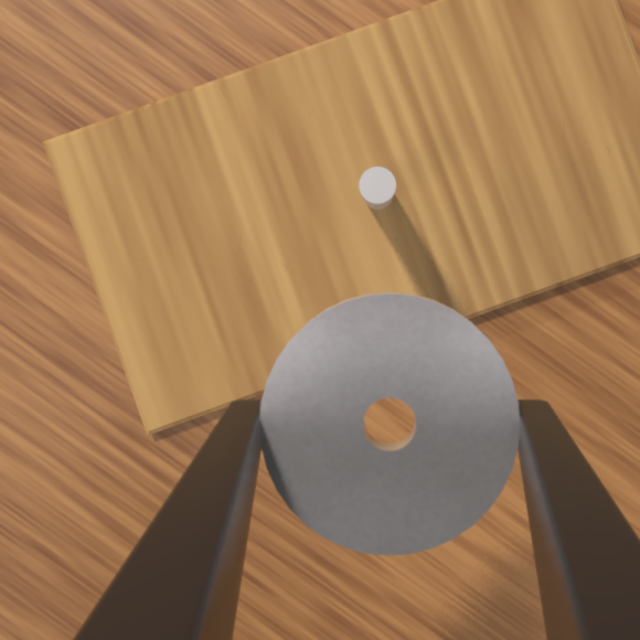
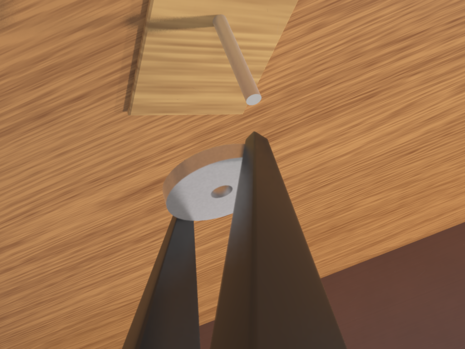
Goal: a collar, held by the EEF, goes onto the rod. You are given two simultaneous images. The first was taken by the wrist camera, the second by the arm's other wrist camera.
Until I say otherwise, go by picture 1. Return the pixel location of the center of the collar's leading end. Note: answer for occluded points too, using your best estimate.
[389, 417]
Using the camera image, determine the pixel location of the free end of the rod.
[377, 185]
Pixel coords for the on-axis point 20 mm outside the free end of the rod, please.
[377, 179]
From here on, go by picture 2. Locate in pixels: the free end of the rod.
[253, 99]
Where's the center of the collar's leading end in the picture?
[216, 177]
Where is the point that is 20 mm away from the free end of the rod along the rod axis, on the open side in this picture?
[271, 140]
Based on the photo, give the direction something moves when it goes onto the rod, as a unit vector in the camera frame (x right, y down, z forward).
[-0.30, -0.82, 0.49]
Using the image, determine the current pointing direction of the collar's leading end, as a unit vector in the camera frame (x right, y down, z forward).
[-0.31, -0.81, 0.49]
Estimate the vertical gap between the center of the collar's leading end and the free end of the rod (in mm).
40 mm
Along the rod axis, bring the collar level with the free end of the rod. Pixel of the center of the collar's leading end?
[183, 80]
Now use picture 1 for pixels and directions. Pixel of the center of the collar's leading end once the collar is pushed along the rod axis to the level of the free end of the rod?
[387, 375]
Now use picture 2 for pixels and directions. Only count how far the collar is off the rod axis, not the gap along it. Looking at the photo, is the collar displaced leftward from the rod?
Yes
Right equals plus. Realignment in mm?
21 mm
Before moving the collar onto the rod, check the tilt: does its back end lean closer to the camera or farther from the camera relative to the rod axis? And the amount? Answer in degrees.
0 deg
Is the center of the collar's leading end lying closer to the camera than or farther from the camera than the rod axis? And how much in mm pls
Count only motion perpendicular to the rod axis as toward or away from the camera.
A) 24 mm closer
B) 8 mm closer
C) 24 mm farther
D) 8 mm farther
A
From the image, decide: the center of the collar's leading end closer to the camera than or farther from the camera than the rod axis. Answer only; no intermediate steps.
Closer
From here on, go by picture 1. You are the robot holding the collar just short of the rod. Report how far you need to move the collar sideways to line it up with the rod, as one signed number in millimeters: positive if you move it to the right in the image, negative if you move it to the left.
-2 mm
